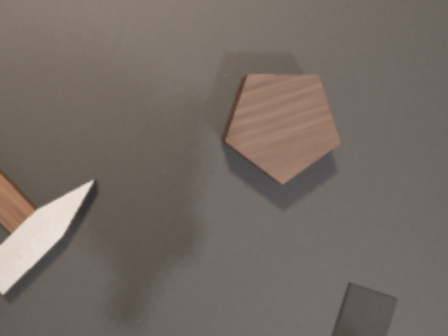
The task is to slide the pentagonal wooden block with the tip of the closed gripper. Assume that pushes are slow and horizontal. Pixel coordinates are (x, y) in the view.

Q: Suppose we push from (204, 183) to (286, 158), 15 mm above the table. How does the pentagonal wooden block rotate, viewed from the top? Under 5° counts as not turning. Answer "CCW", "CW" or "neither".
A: CCW
